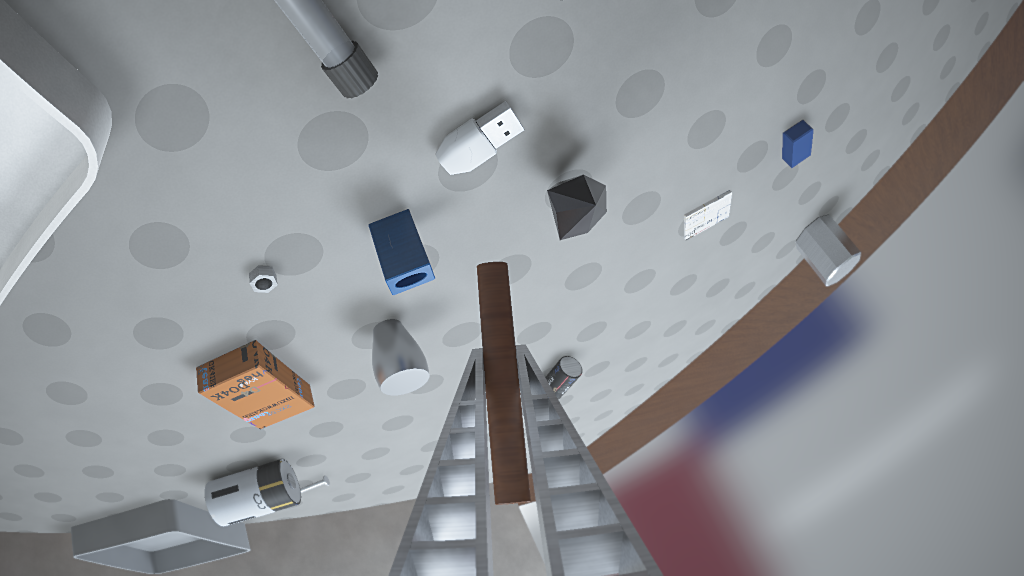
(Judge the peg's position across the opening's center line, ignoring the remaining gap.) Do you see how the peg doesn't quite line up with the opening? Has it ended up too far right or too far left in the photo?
It's ended up too far right.
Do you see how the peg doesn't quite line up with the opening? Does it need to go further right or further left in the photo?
It needs to go further left.
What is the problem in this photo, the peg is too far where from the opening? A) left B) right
B
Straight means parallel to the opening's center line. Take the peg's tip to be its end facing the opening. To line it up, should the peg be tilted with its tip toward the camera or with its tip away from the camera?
Tilt it 8° with its tip away from the camera.
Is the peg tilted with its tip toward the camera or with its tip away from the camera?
It's tilted 8° with its tip toward the camera.
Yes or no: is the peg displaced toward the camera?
Yes
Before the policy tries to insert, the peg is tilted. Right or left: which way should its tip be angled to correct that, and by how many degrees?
Left, 18 degrees
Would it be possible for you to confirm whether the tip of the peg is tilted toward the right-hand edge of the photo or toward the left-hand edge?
It is tilted toward the right-hand edge.
